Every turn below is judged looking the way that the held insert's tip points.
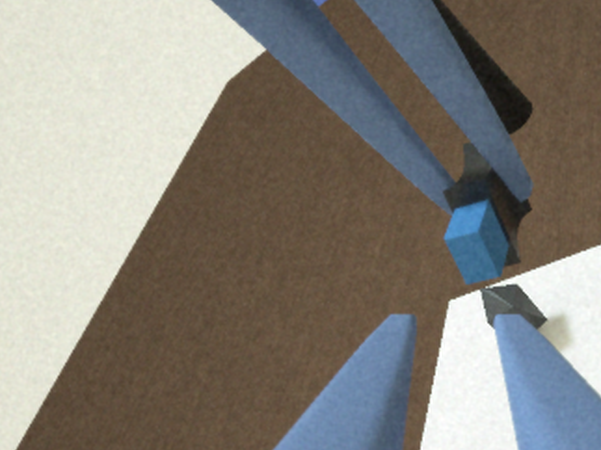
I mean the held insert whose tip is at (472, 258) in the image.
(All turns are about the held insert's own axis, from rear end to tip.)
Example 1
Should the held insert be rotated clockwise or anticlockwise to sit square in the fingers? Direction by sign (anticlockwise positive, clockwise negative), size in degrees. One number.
-15
